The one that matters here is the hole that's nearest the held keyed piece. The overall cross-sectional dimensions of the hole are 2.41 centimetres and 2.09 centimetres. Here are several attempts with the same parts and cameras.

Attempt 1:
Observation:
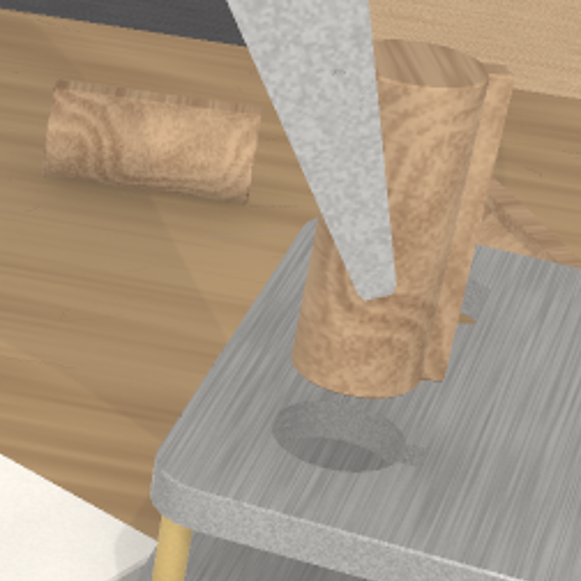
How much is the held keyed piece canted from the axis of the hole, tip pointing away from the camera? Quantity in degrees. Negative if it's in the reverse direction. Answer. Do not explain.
-3

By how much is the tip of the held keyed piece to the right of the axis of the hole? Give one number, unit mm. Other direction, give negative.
0

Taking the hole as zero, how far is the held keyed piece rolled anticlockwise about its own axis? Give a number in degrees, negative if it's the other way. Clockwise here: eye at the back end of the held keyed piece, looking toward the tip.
23

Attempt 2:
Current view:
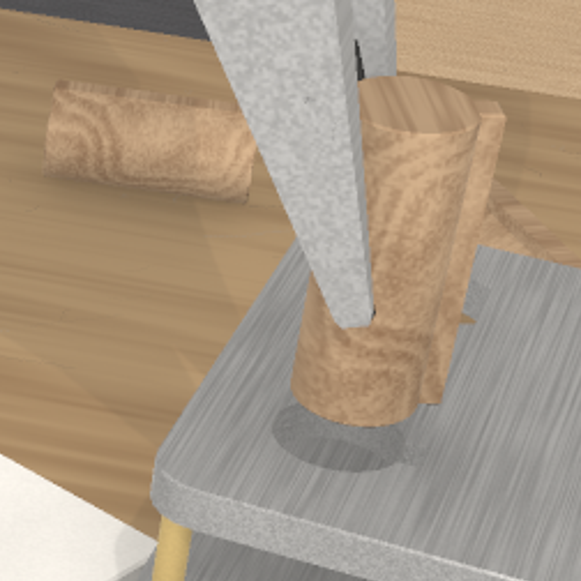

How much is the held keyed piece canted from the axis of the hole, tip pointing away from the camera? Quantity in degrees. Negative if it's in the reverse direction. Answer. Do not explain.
1

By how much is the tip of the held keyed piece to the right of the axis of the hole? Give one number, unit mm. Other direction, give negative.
1

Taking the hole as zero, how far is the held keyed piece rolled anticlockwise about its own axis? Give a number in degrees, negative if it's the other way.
24

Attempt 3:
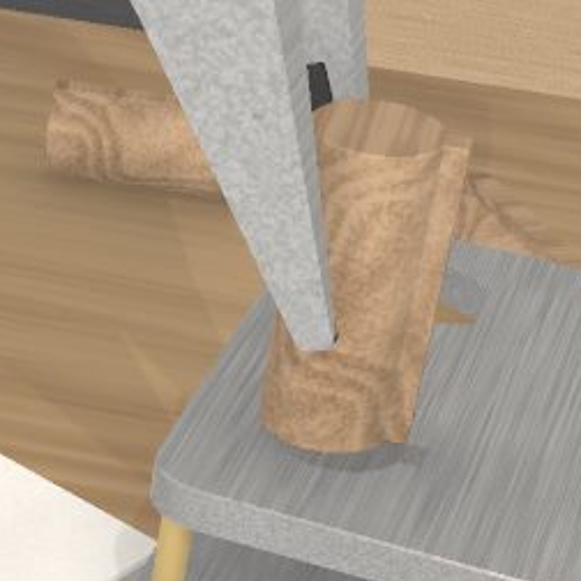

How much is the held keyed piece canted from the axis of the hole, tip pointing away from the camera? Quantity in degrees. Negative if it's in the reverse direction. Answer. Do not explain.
1

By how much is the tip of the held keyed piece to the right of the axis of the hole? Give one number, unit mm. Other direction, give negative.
-3

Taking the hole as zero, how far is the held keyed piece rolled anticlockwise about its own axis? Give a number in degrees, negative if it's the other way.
5

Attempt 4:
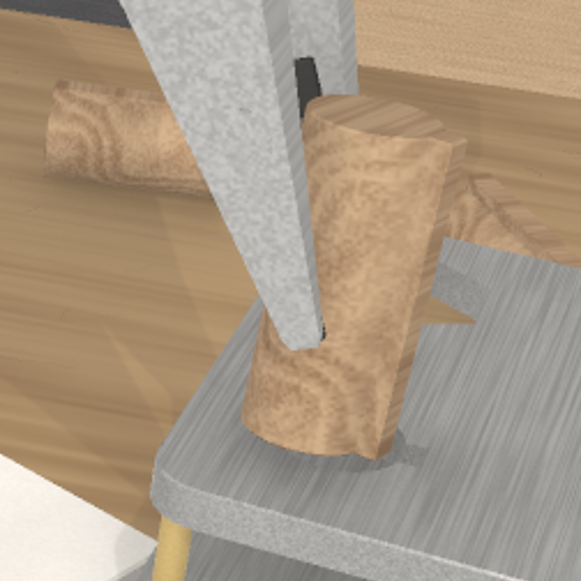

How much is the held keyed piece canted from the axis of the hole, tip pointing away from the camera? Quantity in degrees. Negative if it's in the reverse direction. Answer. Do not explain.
-7

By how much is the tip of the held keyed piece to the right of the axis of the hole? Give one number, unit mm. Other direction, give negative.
-5

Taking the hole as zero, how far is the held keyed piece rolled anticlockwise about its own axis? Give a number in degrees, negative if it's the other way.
-14

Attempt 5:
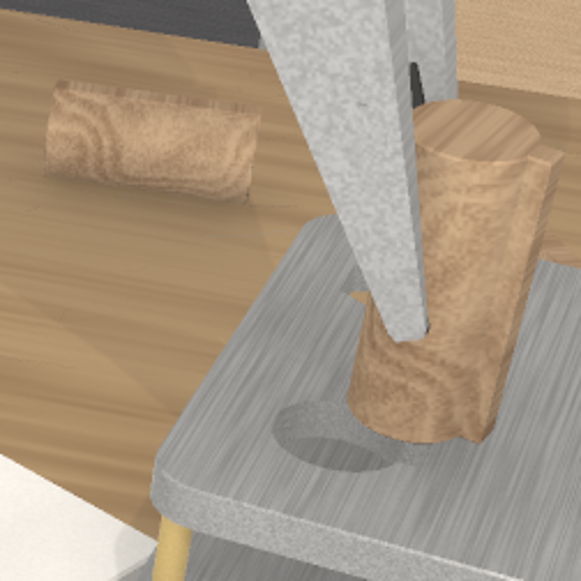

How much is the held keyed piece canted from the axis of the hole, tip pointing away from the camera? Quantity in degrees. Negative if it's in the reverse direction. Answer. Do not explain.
3

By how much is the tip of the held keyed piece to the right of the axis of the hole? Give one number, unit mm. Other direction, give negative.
10

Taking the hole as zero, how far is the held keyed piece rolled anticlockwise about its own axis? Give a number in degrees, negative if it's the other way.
-11

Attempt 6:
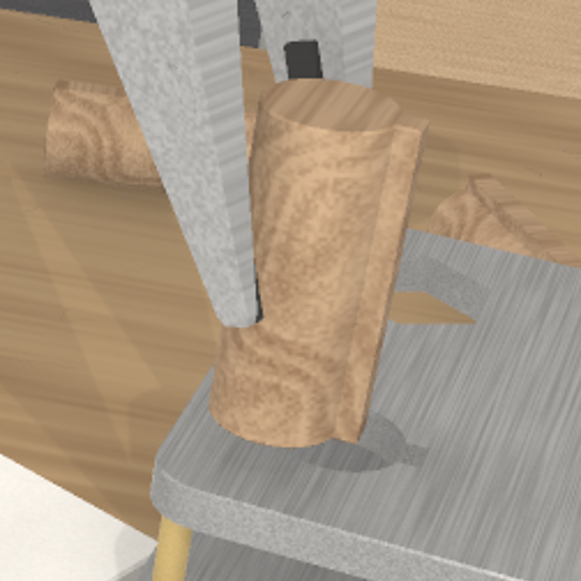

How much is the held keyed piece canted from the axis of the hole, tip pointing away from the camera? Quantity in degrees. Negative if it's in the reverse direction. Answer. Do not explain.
-2

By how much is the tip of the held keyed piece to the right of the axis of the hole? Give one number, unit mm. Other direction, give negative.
-10

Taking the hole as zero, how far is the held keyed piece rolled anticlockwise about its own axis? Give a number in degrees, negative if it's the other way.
-1

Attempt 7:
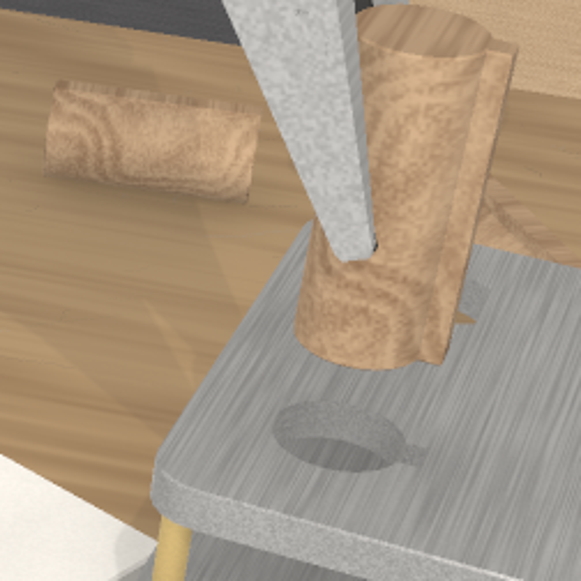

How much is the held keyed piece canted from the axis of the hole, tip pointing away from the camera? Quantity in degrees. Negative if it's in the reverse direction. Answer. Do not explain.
0

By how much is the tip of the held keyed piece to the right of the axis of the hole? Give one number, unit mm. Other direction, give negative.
0

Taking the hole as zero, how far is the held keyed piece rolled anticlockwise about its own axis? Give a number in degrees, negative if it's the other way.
0
